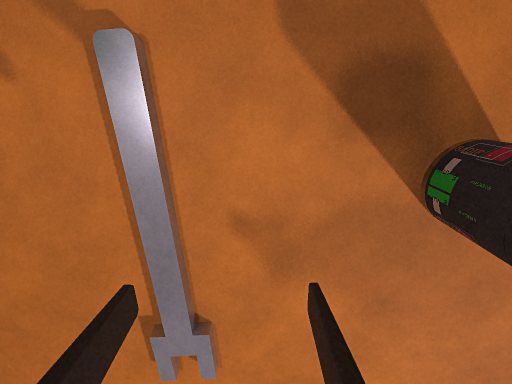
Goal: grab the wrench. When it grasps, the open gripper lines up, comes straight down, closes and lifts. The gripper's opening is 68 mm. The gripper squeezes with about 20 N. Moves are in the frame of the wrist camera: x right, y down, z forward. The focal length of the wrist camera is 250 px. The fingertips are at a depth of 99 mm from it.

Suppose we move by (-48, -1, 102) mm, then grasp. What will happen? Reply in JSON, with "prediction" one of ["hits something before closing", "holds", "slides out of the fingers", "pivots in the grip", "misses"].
{"prediction": "holds"}

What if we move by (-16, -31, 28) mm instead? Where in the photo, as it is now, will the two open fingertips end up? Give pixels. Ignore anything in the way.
(131, 213) and (265, 211)

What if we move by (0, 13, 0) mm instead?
(136, 331) and (308, 329)
